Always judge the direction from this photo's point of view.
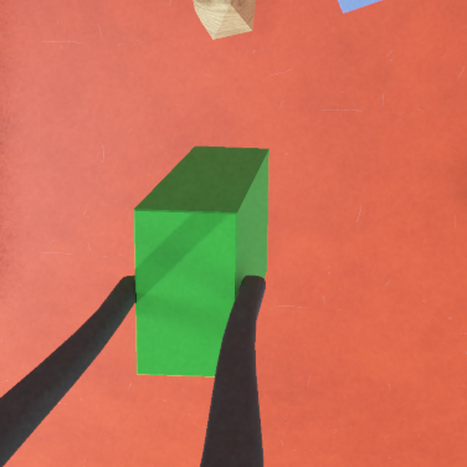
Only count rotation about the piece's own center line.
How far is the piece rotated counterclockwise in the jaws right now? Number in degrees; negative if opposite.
-2

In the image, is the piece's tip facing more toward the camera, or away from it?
Away
